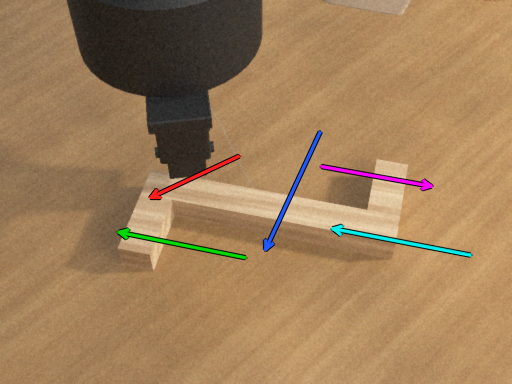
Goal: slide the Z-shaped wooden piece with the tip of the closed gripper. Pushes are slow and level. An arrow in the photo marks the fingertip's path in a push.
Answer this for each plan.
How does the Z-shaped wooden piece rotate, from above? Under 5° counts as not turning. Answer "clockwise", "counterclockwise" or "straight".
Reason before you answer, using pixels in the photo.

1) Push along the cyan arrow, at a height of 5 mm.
Center of mass: (268, 213)
Path: (470, 255) to (333, 228)
The line of the push goes through the center of mass.
That leaves almost no lever to turn it.
Answer: straight
